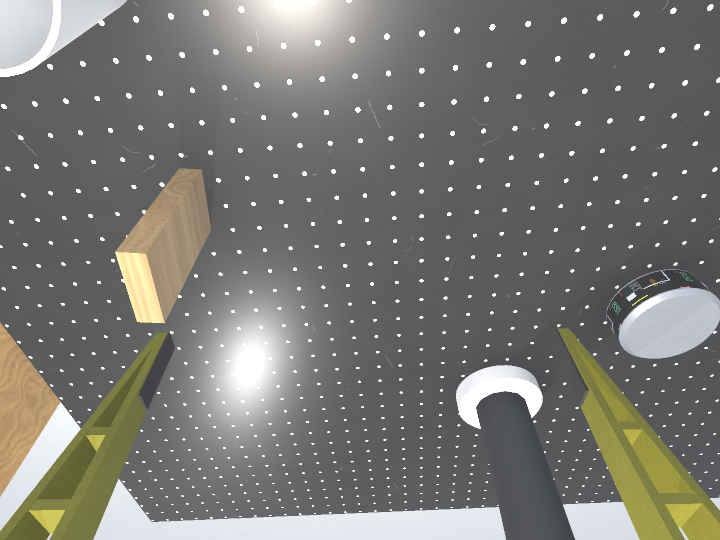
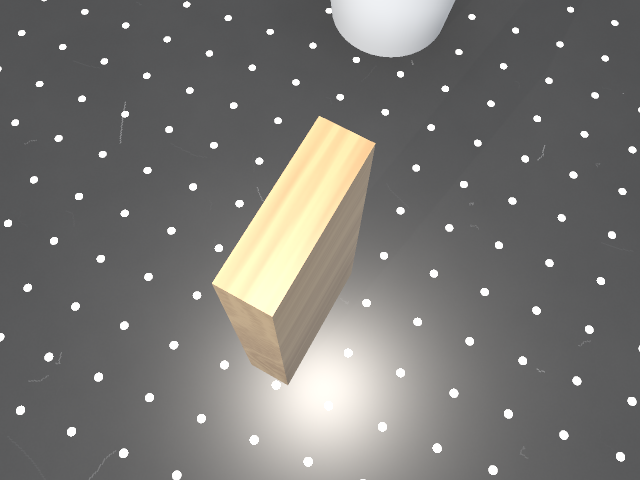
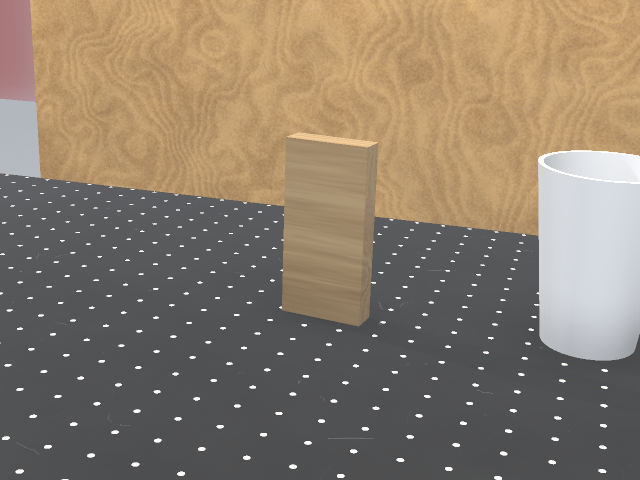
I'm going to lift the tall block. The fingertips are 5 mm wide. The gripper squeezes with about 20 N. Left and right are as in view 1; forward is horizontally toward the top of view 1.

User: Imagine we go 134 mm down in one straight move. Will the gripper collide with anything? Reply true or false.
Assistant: false
